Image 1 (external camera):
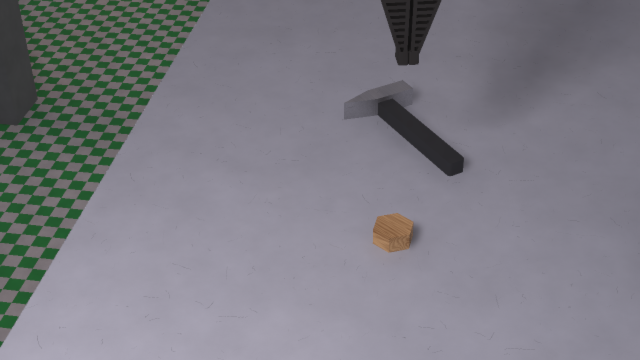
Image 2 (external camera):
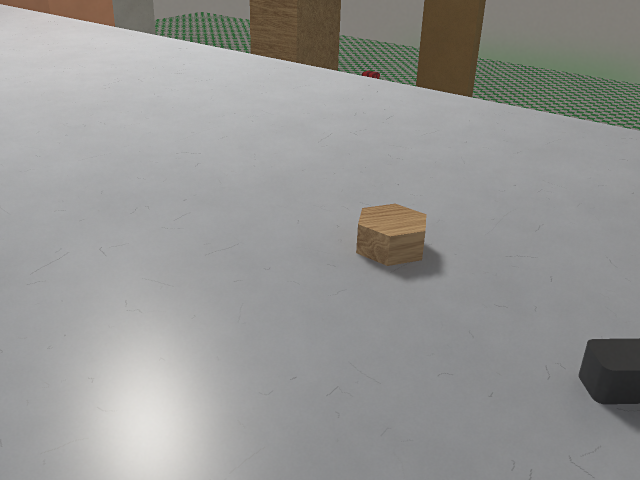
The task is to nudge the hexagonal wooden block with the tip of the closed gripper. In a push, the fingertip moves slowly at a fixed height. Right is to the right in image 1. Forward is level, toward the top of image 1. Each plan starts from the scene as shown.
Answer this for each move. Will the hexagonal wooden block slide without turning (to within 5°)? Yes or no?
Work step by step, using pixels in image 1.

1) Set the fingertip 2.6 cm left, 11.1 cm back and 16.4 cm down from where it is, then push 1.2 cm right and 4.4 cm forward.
Center of mass: (393, 232)
Path: (380, 271) to (390, 241)
The line of the push goes through the center of mass.
That leaves almost no lever to turn it.
Answer: Yes

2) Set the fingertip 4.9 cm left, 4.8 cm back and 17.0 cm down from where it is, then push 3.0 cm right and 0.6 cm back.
Center of mass: (393, 232)
Path: (353, 234) to (384, 238)
Looking along the push, its line passes 0.5 cm right of the center of mass.
Pushing on the right turns it counterclockwise.
Answer: No

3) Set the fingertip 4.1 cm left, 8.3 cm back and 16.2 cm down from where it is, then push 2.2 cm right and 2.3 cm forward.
Center of mass: (393, 232)
Path: (363, 250) to (384, 235)
The line of the push goes through the center of mass.
That leaves almost no lever to turn it.
Answer: Yes

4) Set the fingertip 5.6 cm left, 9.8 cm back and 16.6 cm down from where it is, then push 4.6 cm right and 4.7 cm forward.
Center of mass: (393, 232)
Path: (348, 263) to (393, 232)
The line of the push goes through the center of mass.
That leaves almost no lever to turn it.
Answer: Yes
